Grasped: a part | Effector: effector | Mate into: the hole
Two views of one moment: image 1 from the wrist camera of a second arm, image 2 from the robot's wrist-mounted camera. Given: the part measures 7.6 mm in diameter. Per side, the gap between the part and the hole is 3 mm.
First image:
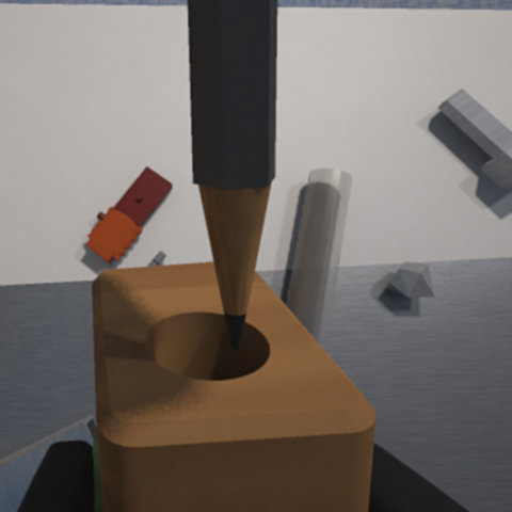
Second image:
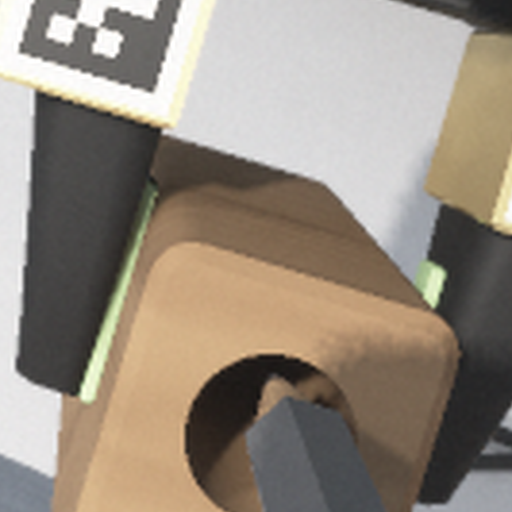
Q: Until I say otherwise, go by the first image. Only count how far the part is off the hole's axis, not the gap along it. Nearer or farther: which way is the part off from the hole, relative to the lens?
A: Nearer

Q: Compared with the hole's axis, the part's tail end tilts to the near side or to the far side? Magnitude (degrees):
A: Far side, 0.5°

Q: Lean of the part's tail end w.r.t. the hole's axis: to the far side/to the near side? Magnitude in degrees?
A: Far side, 0.5°
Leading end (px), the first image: [235, 349]
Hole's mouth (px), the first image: [205, 342]
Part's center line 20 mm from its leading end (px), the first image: [233, 152]
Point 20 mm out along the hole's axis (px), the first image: [202, 168]
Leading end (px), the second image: [272, 377]
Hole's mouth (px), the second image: [270, 439]
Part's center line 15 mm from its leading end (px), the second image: [294, 438]
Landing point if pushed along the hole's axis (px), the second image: [269, 369]
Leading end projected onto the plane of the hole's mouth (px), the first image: [235, 369]
